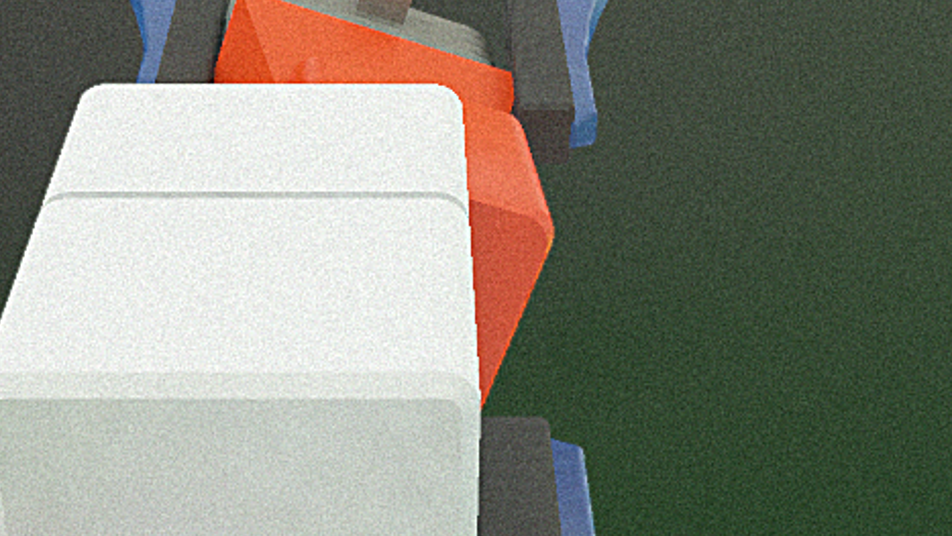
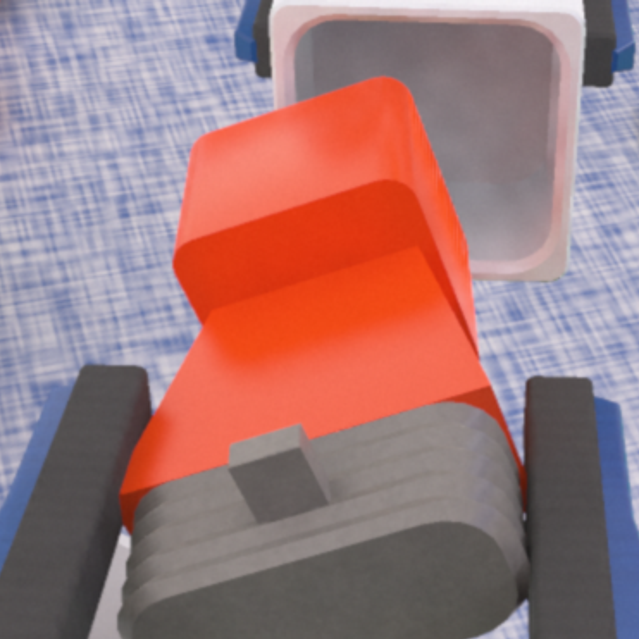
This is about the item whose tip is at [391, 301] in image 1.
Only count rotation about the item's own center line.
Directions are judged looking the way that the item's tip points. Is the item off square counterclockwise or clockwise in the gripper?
Counterclockwise

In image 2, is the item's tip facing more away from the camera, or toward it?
Away

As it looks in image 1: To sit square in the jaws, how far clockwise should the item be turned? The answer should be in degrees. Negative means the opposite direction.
-19
